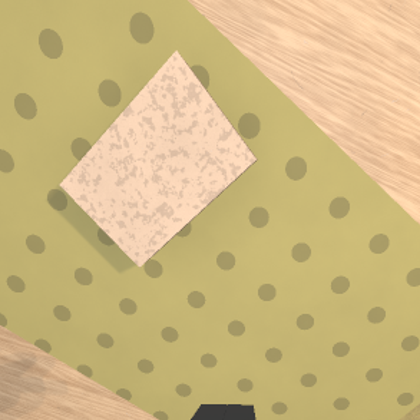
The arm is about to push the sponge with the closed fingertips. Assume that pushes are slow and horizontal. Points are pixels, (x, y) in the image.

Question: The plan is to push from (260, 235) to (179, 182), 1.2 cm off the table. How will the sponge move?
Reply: It slides along with almost no turn.
